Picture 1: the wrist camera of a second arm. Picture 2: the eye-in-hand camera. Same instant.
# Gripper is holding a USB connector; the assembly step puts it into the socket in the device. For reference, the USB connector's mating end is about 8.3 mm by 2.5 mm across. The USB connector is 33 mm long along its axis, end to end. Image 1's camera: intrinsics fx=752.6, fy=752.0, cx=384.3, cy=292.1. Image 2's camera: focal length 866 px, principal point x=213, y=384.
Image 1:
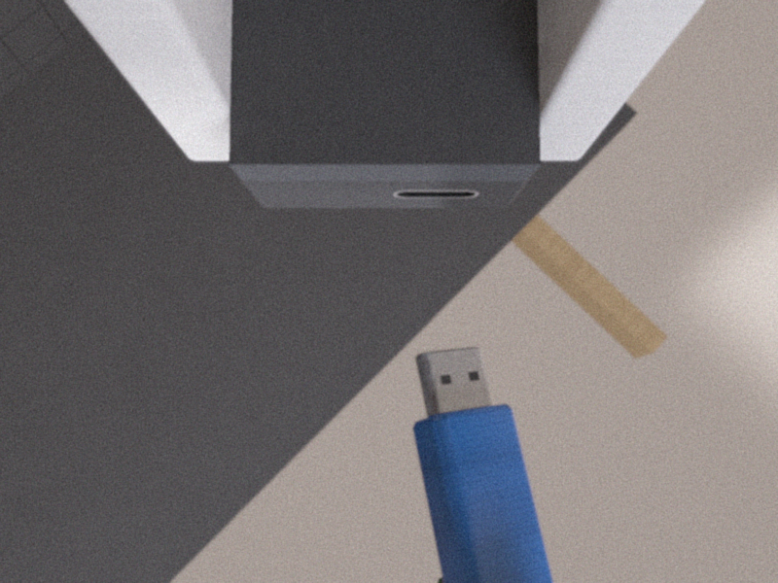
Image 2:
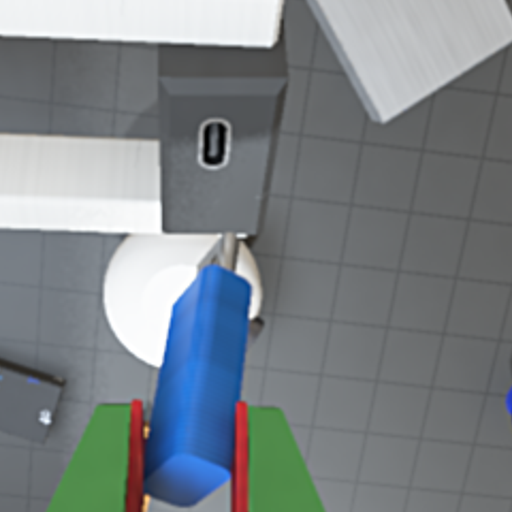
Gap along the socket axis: 18.0 mm
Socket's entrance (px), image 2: x=214, y=144
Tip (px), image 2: x=218, y=252

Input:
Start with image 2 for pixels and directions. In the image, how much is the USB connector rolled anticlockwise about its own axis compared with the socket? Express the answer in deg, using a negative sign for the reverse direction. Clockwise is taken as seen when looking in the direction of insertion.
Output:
-27
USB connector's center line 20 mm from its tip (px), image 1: x=488, y=535
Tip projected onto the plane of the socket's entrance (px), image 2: x=212, y=138
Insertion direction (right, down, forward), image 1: [0.00, -1.00, 0.10]

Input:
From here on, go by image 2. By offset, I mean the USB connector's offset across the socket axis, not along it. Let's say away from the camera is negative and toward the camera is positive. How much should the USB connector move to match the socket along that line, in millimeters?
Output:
-1.2 mm

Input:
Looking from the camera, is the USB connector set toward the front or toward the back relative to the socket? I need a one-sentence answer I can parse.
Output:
It is set toward the front.
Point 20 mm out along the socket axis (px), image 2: x=220, y=272

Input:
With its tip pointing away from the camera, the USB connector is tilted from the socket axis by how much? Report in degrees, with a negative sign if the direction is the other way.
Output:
12

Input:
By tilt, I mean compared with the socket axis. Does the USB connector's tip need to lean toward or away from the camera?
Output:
It needs to lean toward the camera.
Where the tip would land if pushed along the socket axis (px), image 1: x=446, y=193

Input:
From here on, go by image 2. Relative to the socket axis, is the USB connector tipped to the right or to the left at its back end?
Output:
Left
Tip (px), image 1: x=447, y=351
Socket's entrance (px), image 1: x=435, y=194
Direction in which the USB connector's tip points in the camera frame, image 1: [-0.19, -0.95, 0.25]

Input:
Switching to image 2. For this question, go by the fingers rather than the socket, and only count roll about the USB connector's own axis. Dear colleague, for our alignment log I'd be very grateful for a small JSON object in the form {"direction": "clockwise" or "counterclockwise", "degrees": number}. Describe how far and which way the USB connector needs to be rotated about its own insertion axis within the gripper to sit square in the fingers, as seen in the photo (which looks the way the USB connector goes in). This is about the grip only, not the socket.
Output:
{"direction": "counterclockwise", "degrees": 28}

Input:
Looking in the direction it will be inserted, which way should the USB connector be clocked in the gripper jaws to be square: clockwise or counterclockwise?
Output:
Counterclockwise
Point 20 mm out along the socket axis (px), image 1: x=437, y=369
